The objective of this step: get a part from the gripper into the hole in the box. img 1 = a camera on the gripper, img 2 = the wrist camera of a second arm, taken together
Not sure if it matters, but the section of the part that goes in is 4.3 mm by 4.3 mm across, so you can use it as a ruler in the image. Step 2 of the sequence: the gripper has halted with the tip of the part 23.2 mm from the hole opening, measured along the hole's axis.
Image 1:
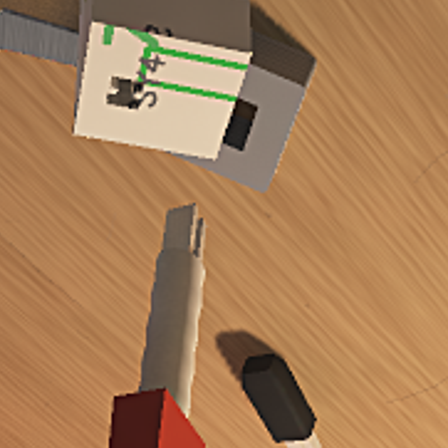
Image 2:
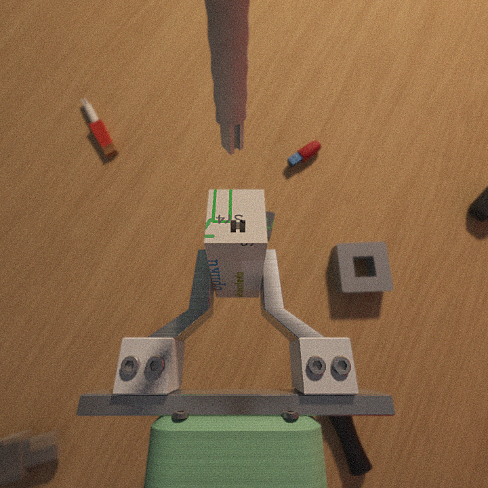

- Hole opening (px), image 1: (124, 93)
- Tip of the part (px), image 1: (186, 216)
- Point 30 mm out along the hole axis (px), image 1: (120, 251)
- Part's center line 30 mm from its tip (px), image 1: (164, 394)
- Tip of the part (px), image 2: (232, 147)
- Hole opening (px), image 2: (237, 226)
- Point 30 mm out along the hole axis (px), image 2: (236, 147)
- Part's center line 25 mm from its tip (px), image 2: (229, 40)
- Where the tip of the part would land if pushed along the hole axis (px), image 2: (234, 205)
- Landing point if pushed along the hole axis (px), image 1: (185, 97)
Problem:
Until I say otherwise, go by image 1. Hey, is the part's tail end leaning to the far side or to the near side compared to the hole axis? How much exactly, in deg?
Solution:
Near side, 1°
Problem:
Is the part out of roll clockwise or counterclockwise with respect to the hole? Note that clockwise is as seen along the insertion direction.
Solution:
Counterclockwise
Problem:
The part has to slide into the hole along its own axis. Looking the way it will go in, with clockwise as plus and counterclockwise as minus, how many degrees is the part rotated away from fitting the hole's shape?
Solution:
-36°
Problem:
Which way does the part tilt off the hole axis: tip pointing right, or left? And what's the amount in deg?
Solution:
Right, 6°
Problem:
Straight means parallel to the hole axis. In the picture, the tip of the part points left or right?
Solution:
right
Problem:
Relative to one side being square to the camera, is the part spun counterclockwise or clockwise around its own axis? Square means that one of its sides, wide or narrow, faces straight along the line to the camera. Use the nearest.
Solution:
Counterclockwise
